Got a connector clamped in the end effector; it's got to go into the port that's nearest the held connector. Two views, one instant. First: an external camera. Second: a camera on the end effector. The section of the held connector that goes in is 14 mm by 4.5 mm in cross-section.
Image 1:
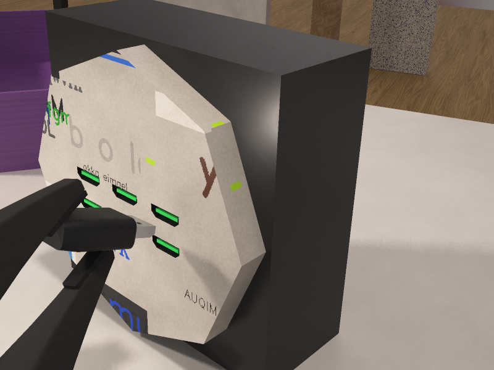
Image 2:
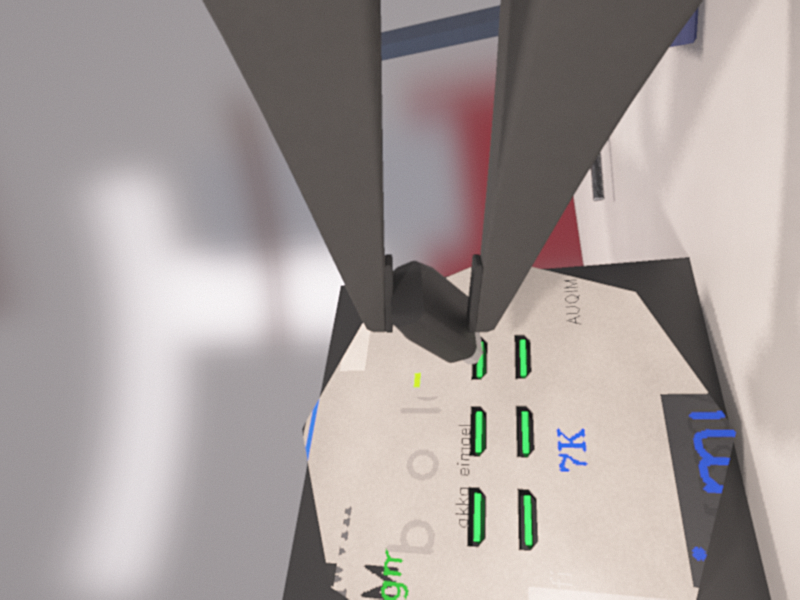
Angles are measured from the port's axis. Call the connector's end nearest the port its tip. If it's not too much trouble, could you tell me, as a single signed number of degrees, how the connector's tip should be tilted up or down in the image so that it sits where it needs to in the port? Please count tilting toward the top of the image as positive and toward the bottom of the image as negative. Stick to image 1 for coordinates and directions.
+18.2°

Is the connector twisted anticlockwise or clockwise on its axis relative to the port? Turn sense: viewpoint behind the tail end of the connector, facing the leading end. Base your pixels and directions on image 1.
Anticlockwise

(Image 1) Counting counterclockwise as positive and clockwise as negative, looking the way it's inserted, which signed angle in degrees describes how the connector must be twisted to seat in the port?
-6.3°

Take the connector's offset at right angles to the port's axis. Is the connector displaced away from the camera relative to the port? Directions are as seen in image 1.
No

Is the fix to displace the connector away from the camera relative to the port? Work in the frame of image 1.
Yes
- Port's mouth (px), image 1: (164, 216)
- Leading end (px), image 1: (143, 227)
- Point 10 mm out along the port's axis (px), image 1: (142, 226)
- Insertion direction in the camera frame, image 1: [0.67, -0.31, 0.68]
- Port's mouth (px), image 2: (479, 357)
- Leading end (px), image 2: (473, 339)
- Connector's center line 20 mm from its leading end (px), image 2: (437, 314)
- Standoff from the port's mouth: 1.0 cm
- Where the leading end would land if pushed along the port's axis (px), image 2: (479, 355)
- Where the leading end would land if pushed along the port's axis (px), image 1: (166, 216)
